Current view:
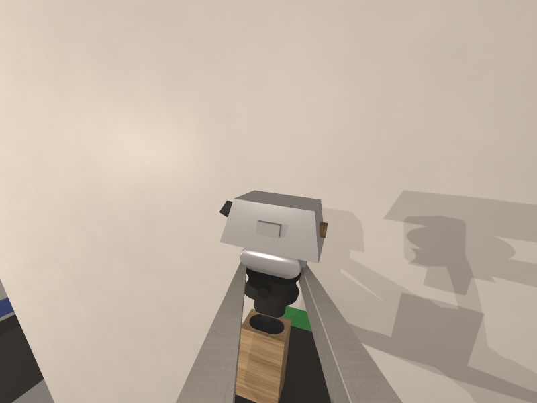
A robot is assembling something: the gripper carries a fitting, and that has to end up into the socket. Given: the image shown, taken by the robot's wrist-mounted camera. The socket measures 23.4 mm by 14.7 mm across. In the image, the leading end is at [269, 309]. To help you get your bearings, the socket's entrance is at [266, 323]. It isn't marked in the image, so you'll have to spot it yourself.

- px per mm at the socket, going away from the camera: 1.1
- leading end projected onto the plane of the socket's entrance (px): [268, 323]

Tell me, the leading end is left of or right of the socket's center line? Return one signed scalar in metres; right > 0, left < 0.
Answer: 0.0009

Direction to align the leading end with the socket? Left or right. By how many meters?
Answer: left, 0.0009 m

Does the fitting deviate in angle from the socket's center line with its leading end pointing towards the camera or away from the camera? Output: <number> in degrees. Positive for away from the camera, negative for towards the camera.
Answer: 0.1

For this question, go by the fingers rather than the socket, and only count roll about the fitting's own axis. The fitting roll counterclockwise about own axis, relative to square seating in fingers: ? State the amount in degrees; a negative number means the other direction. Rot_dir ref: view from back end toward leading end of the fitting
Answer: -19.9

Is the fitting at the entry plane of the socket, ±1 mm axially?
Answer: no
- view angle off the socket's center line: 50.1°
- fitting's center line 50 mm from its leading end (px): [276, 236]

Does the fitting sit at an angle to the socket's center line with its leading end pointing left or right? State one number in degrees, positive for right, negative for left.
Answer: 0.0
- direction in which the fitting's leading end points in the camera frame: [-0.08, 0.97, 0.22]

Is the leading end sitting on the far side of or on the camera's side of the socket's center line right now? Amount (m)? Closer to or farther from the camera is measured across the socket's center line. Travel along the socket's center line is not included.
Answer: far side, 0.0004 m

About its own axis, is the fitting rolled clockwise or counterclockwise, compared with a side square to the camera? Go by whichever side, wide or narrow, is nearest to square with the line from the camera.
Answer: clockwise
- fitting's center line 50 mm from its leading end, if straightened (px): [276, 236]

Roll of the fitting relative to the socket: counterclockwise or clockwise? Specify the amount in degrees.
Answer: 0.0°
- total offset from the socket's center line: 0.0010 m
